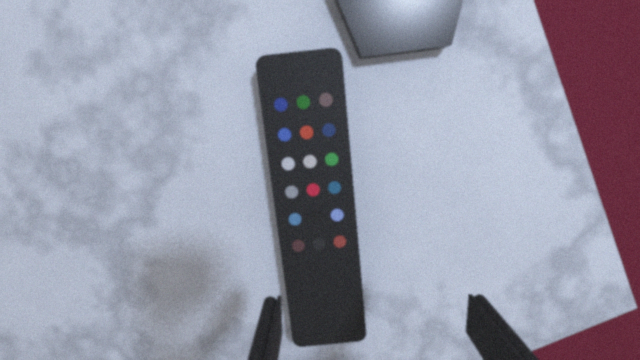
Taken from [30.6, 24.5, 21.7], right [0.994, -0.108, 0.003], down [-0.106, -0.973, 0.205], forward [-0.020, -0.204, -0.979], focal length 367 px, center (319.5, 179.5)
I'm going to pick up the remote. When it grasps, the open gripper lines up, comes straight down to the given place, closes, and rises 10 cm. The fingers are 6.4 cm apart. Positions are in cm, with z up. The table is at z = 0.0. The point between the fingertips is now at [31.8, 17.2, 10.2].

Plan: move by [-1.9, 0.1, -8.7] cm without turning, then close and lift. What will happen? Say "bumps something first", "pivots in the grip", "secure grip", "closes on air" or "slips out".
secure grip

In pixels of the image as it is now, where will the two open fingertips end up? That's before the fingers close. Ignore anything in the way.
[264, 231] and [374, 230]

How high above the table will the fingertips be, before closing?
1.5 cm

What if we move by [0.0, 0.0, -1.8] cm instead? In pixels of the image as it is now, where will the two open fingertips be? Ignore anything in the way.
[286, 289] and [448, 287]

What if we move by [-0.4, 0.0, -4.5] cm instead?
[282, 261] and [420, 260]

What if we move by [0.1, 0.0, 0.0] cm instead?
[283, 315] and [468, 313]

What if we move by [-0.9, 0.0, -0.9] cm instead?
[259, 303] and [431, 302]

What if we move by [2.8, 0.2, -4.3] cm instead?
[350, 250] and [489, 249]

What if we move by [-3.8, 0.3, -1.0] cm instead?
[183, 302] and [353, 300]

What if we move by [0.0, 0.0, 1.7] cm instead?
[276, 345] and [487, 343]
